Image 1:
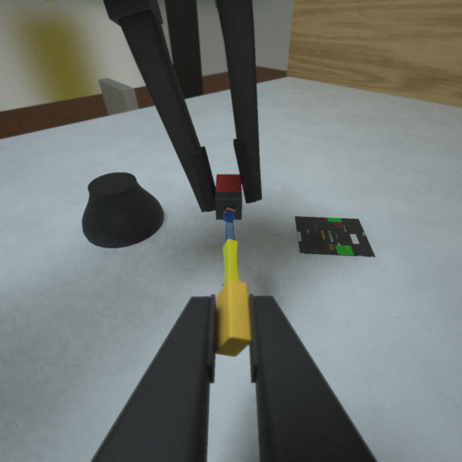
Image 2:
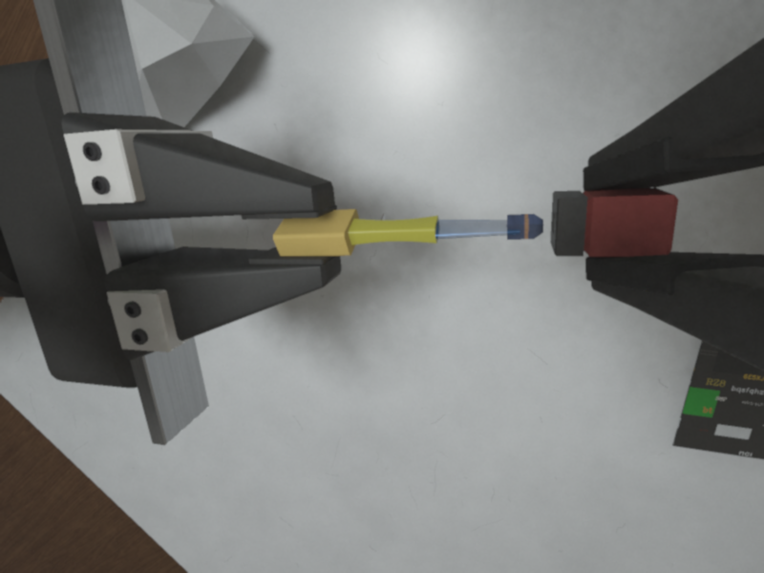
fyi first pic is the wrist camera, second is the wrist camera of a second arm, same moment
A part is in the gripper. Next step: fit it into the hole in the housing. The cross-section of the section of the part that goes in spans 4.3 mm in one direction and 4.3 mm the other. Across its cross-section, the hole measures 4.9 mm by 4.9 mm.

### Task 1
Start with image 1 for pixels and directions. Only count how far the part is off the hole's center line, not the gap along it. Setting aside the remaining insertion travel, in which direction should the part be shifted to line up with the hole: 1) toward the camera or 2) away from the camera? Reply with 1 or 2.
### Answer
2
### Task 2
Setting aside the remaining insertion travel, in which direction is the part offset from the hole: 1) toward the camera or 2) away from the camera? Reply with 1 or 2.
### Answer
1
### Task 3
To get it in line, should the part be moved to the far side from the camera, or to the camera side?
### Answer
To the far side from the camera, 3.3 mm.
